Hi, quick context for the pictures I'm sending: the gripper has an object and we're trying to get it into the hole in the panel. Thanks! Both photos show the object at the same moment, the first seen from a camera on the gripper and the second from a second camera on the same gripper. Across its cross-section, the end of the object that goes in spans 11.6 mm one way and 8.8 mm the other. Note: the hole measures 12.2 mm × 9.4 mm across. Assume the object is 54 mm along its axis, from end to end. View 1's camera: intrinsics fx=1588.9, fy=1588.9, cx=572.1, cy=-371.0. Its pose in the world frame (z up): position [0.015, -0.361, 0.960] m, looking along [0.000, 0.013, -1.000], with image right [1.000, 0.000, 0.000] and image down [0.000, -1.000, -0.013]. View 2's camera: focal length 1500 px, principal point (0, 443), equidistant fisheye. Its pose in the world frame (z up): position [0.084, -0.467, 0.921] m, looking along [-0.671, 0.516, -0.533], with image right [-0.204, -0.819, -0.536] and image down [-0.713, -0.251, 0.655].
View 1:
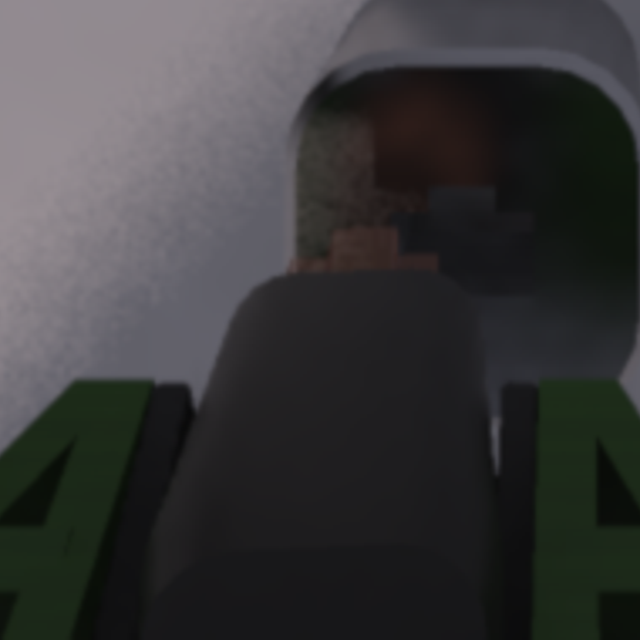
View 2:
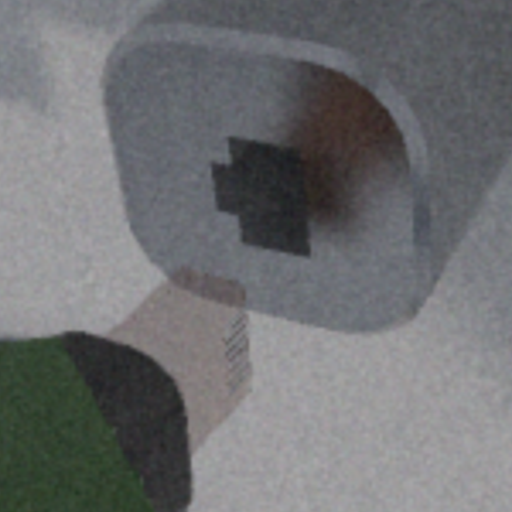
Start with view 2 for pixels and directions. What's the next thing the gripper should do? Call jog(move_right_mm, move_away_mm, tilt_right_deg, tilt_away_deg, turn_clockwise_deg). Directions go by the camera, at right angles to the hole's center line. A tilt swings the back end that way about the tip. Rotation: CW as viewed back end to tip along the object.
jog(-3.3, -6.2, 6, 2, 0)
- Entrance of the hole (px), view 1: (462, 254)
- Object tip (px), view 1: (364, 298)
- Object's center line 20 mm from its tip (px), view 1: (351, 397)
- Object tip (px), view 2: (218, 327)
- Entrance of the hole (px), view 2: (269, 197)
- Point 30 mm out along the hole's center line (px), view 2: (107, 409)
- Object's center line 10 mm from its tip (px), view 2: (157, 388)
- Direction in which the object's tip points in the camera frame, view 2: [0.61, -0.57, 0.55]
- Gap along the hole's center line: 1.10 cm
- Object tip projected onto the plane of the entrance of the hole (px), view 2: (270, 256)
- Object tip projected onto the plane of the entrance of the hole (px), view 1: (381, 246)
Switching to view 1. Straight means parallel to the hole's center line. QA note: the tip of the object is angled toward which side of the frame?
Left
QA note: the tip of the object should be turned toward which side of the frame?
Right
